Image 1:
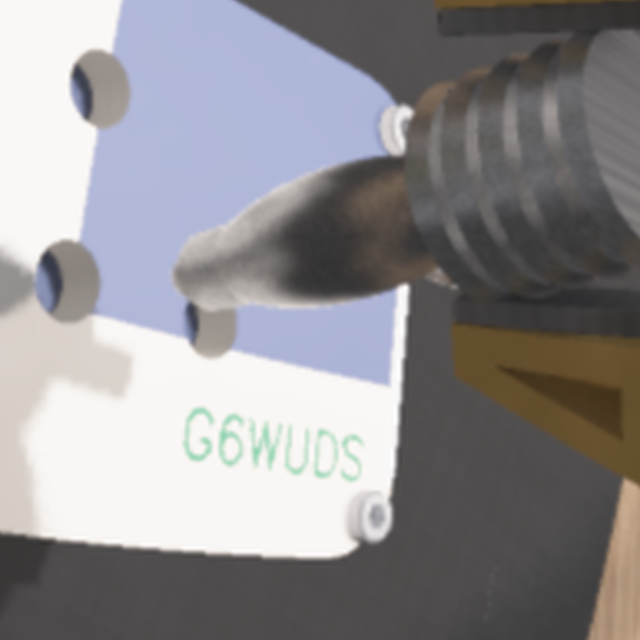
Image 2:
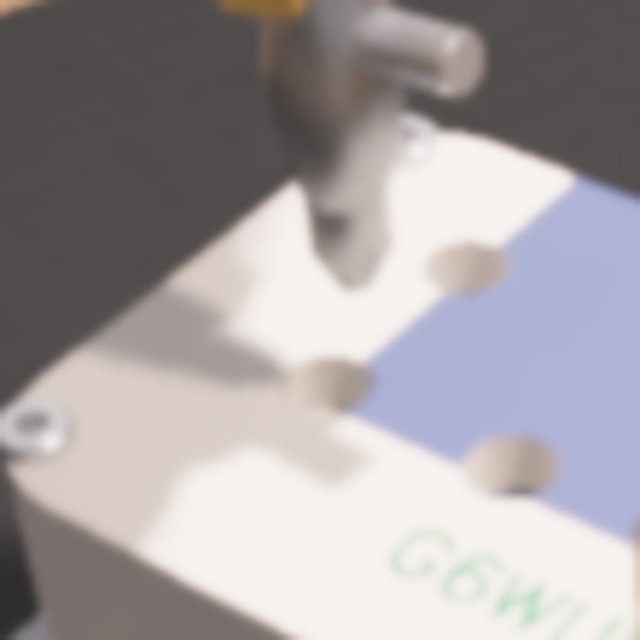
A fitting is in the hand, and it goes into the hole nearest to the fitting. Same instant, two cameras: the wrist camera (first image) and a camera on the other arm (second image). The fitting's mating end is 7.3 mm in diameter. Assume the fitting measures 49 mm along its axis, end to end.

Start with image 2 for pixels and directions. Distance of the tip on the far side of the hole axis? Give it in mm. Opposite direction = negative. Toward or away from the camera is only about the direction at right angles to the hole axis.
-2.1
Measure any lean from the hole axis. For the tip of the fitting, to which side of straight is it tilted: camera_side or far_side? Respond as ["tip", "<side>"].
["tip", "camera_side"]
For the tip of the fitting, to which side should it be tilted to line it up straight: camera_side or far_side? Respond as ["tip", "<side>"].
["tip", "far_side"]
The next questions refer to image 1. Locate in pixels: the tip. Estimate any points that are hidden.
(184,278)
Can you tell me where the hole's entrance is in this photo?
(68,281)
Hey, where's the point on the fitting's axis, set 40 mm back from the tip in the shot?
(542,173)
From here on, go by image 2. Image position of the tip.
(356,284)
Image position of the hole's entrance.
(327,384)
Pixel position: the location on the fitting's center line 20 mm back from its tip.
(332,66)
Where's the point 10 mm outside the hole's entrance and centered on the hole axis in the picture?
(315,295)
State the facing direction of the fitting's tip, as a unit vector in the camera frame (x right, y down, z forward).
[0.04, 0.86, 0.51]
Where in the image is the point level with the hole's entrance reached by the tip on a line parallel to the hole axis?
(369,394)
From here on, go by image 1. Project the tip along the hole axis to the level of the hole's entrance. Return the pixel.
(100,281)
